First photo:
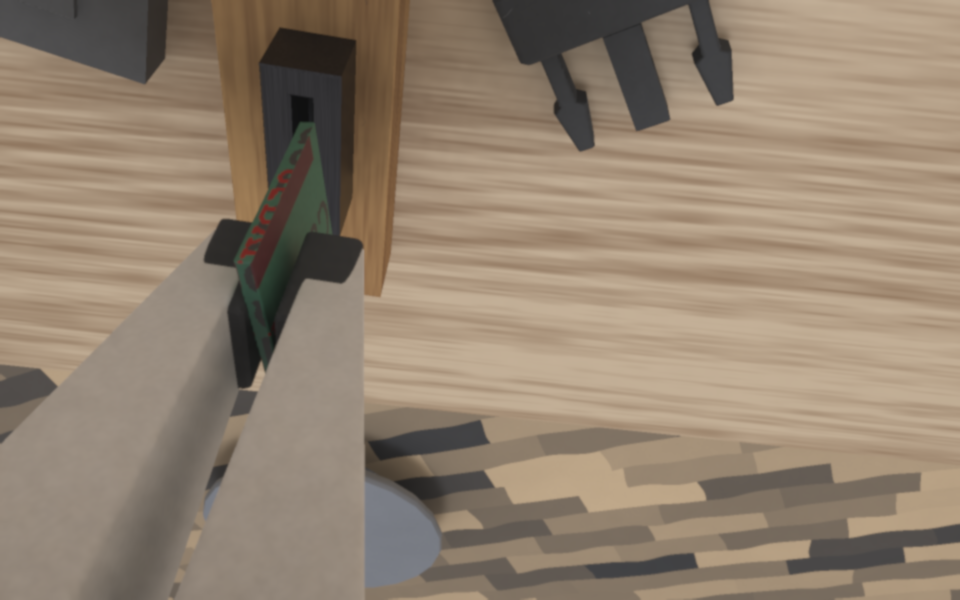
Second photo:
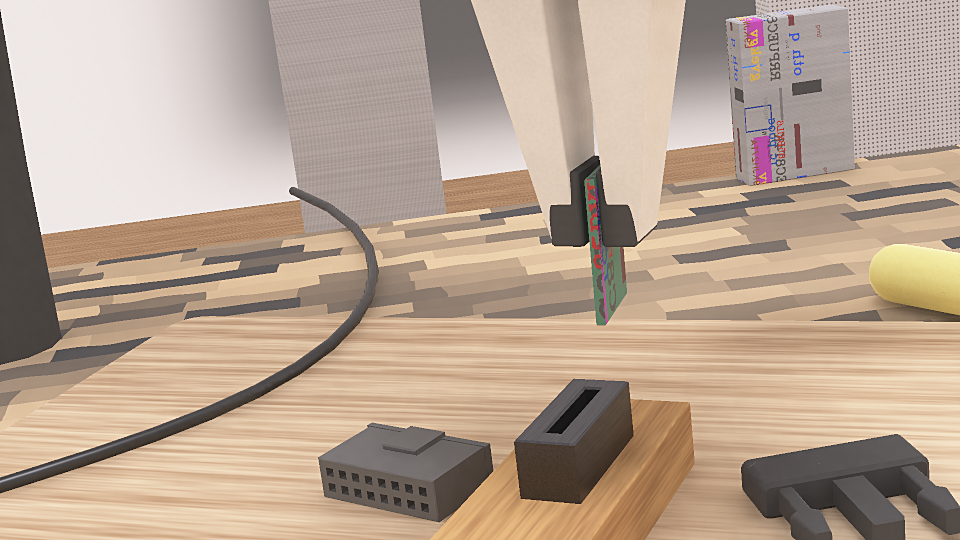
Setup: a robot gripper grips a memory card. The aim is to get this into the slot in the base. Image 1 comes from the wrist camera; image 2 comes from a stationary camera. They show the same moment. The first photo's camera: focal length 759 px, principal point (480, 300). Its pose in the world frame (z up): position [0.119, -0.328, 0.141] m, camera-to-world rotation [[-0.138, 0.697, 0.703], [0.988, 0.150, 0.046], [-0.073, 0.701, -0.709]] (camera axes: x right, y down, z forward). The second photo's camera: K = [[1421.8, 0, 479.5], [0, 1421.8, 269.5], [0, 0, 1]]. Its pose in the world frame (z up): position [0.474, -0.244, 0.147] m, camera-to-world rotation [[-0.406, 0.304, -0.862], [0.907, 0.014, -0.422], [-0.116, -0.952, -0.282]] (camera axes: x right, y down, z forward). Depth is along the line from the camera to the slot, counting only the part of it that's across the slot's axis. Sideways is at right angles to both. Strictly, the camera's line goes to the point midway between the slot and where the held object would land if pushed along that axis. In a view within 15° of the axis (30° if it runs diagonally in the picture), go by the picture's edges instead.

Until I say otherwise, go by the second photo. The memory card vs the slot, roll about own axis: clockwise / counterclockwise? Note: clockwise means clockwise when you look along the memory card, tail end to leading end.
Counterclockwise

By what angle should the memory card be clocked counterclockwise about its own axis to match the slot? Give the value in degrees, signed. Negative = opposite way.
-8

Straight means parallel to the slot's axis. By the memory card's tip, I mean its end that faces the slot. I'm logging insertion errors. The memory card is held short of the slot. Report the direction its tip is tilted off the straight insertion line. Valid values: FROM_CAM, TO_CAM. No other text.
TO_CAM

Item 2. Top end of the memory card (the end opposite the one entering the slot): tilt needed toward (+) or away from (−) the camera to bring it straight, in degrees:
2°

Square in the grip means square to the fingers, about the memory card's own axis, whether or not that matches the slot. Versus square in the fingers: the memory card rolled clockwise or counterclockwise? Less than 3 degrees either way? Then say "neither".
Counterclockwise

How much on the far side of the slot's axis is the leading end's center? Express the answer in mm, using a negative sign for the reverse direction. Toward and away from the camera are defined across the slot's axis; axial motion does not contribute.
6.1

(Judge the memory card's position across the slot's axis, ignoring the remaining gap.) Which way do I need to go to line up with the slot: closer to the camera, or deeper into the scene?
Closer to the camera.

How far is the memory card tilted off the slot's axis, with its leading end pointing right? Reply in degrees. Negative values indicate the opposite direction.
-1
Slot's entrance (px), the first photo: (302, 159)
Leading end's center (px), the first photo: (319, 190)
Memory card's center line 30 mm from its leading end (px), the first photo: (266, 325)
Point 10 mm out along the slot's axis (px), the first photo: (288, 192)
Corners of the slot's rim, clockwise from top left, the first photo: (289, 96), (310, 99), (313, 215), (294, 212)
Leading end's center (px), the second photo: (612, 309)
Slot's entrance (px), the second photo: (573, 409)
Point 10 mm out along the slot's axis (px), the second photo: (568, 367)
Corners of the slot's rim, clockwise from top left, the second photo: (585, 387), (600, 388), (560, 432), (544, 431)
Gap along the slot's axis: 20.3 mm
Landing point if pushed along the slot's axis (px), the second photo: (620, 394)
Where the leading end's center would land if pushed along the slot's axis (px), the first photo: (345, 121)

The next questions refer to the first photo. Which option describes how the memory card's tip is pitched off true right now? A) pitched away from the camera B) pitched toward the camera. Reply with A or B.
A

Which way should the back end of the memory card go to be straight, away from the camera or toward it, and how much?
Away from the camera, 2 degrees.

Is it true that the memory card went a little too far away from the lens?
No
